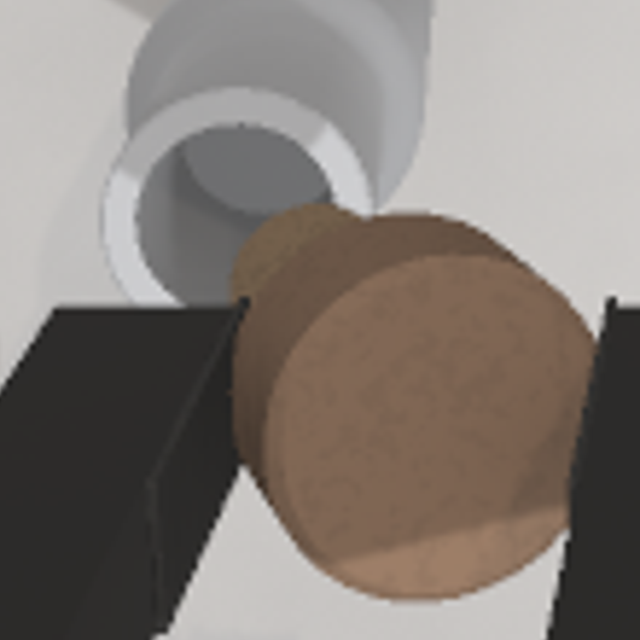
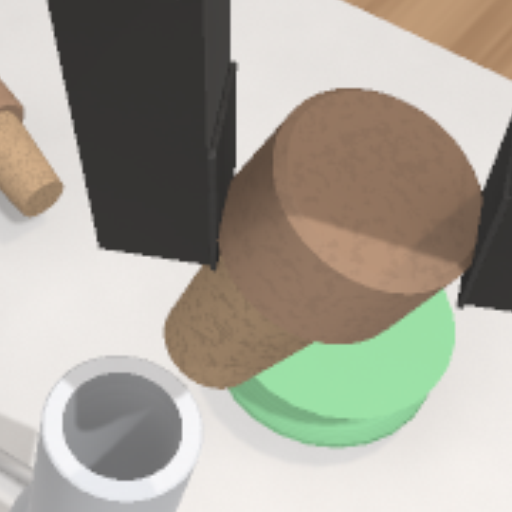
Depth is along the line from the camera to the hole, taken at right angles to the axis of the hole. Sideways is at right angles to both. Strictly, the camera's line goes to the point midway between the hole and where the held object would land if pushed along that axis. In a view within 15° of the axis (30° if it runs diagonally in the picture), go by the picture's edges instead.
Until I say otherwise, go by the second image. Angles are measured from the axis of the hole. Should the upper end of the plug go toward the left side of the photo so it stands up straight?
Yes
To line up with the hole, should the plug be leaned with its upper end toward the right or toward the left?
Its upper end should be leaned toward the left.
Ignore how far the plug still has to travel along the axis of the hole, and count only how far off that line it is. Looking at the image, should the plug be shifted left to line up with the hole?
Yes
